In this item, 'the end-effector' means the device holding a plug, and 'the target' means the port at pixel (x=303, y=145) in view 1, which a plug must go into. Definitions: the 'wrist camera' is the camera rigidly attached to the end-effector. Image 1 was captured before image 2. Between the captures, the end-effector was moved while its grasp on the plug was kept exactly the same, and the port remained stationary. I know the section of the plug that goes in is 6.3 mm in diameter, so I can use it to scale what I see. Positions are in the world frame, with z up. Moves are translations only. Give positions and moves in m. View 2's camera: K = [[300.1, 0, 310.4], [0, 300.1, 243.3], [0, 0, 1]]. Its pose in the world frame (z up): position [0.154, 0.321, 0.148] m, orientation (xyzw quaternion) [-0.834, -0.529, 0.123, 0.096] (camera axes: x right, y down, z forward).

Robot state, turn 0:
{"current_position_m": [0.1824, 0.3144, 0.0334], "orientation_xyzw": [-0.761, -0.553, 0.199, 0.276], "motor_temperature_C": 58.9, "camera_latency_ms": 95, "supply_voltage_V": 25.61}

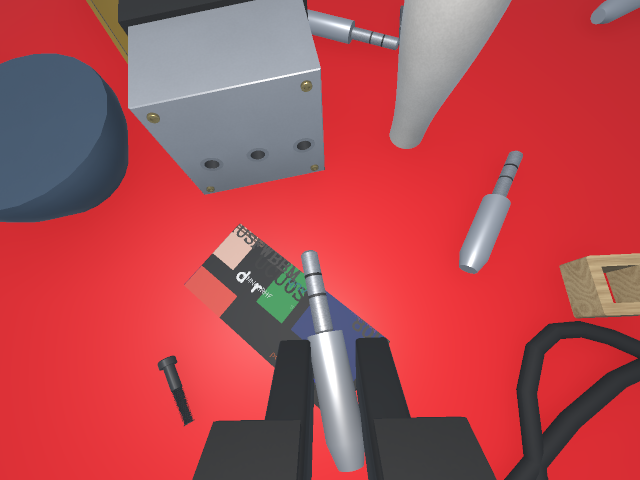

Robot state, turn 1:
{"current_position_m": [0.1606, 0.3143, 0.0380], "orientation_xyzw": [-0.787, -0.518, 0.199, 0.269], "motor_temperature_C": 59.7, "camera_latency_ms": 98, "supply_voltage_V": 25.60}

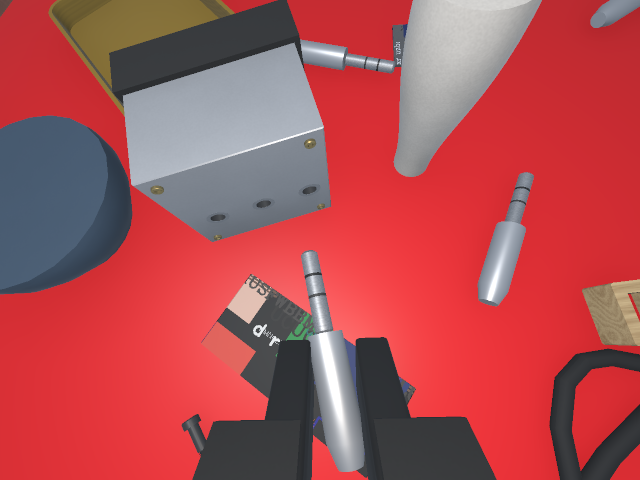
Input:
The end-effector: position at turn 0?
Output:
[0.1824, 0.3144, 0.0334]

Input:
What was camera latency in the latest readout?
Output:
98 ms

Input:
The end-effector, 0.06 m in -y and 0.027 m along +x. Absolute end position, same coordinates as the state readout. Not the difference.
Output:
[0.1876, 0.2543, 0.0380]
